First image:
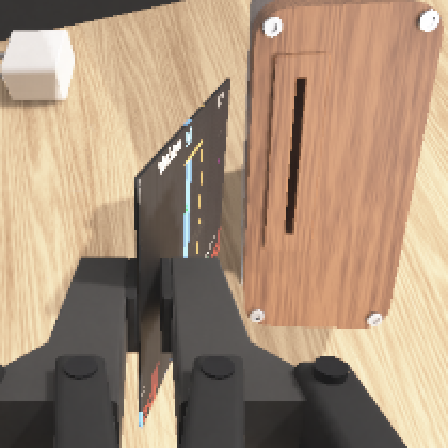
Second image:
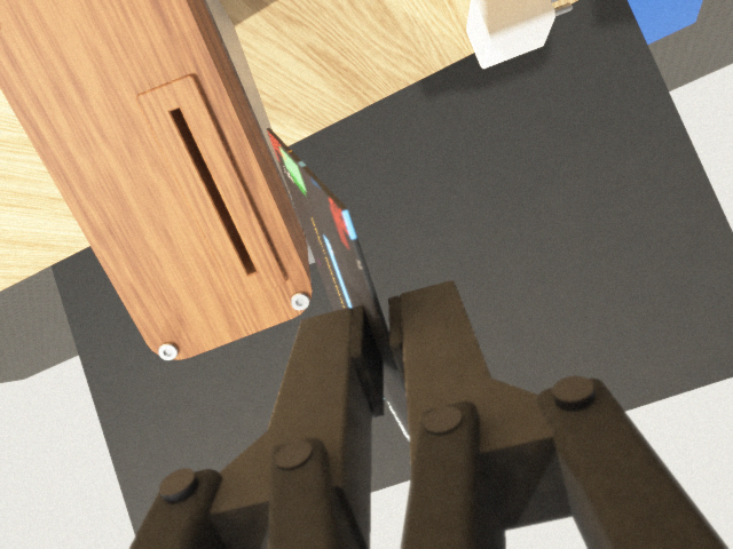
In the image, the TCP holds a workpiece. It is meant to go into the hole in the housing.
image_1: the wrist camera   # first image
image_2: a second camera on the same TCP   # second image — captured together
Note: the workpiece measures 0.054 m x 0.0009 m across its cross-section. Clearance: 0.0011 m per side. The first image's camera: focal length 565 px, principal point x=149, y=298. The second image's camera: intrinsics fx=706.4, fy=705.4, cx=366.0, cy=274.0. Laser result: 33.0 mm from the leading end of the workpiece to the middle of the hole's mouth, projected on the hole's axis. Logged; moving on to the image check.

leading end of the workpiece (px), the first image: x=223, y=170
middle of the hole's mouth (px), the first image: x=294, y=161
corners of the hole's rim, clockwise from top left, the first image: x=296, y=78, x=305, y=78, x=292, y=233, x=284, y=233
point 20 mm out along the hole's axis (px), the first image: x=299, y=180
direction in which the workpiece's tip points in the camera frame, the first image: [0.29, -0.50, 0.81]
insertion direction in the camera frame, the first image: [0.14, -0.51, 0.85]
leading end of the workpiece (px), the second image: x=303, y=224
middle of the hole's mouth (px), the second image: x=215, y=195
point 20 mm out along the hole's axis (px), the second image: x=209, y=216
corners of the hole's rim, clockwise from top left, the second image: x=169, y=111, x=179, y=107, x=257, y=272, x=248, y=275
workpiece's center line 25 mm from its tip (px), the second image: x=321, y=251
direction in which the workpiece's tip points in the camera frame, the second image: [-0.25, -0.32, 0.91]
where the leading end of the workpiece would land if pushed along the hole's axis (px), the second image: x=299, y=189
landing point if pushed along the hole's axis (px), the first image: x=225, y=140
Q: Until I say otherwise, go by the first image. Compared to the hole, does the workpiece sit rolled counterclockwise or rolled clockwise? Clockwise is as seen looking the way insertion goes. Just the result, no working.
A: clockwise
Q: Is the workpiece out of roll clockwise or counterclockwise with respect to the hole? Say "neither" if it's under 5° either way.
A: neither
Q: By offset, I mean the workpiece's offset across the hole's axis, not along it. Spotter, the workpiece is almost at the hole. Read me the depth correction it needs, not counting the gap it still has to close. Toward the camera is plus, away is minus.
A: -11 mm
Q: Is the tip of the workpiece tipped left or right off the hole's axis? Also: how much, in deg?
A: right, 9°
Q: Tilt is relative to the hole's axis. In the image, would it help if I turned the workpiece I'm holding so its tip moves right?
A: No
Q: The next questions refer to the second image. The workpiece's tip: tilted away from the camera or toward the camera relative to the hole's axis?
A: away
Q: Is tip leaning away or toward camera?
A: away
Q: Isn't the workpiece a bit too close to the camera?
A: Yes
